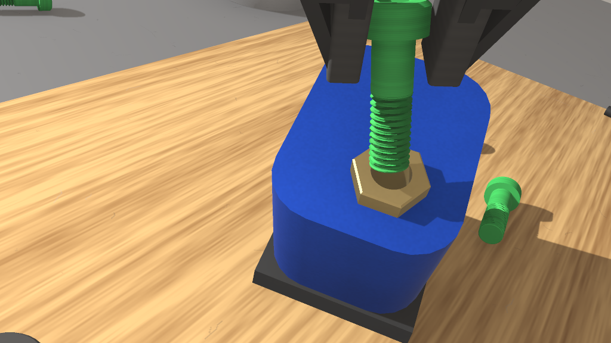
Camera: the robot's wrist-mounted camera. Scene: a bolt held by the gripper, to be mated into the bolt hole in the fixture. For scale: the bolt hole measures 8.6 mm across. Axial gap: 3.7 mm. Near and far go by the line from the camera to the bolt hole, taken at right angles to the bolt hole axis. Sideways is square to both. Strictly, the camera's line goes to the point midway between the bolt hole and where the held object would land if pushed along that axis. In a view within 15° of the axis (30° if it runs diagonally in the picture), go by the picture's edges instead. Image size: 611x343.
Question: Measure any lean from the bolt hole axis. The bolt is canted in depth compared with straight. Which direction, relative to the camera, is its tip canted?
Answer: Toward the camera

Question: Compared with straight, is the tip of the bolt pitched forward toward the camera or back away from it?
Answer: The tip is pitched forward toward the camera.

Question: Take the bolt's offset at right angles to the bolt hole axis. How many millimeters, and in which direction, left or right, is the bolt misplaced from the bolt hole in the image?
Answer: 0.9 mm, left

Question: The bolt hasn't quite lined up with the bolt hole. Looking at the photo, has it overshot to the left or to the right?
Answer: It has overshot to the left.

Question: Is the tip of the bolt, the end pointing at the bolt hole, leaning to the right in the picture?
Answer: Yes

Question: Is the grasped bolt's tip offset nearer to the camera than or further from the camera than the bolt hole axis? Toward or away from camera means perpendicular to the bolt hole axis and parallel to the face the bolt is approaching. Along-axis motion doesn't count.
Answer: Nearer

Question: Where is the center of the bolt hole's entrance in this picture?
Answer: (391, 171)

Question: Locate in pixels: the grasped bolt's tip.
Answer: (389, 165)

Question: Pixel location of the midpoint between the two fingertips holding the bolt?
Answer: (390, 63)

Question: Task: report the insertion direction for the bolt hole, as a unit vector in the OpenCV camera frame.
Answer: [-0.04, 0.54, 0.84]

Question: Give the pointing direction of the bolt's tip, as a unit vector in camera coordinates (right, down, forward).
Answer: [0.04, 0.90, 0.44]

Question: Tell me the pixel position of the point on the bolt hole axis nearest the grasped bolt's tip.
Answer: (394, 161)

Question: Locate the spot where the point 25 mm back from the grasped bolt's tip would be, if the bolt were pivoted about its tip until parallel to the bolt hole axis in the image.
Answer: (417, 76)

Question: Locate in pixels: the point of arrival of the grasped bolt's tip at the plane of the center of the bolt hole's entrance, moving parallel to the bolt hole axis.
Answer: (385, 175)
